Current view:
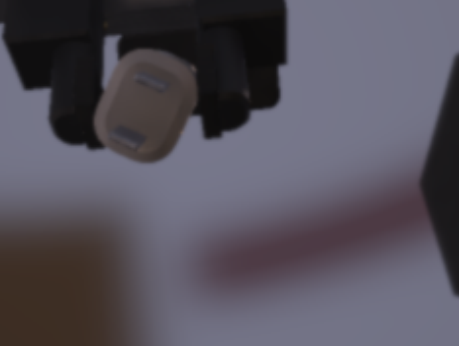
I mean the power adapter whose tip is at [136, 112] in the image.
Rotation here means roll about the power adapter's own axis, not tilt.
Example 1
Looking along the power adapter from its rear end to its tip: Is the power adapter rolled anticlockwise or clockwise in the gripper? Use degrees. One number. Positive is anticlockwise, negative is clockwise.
+30
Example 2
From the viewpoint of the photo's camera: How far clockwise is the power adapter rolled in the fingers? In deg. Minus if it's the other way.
+30
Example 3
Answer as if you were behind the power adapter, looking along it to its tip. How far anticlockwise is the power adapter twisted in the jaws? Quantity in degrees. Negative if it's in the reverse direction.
+30
